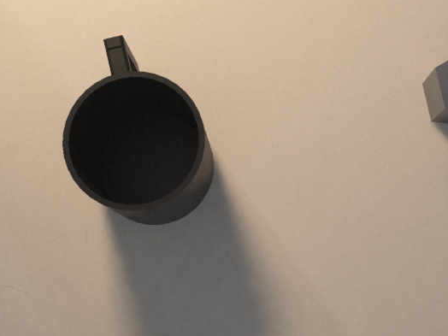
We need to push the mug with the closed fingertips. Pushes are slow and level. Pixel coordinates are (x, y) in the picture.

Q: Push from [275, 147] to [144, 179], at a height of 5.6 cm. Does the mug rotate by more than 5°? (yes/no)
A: yes
